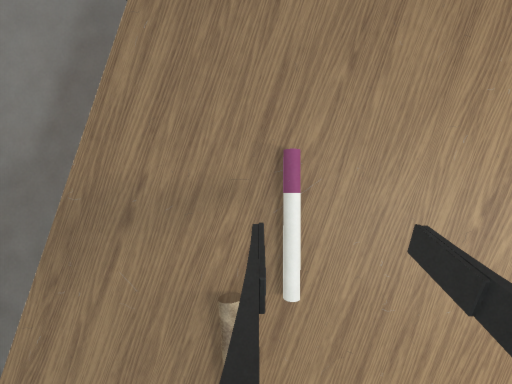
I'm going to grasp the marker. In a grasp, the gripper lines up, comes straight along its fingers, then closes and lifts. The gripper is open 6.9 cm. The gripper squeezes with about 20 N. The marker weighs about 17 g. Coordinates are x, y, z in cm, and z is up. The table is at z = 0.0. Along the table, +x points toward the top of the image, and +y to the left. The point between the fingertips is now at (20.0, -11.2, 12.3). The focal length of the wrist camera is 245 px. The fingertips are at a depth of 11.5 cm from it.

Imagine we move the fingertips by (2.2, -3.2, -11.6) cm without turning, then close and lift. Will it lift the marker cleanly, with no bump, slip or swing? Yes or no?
No
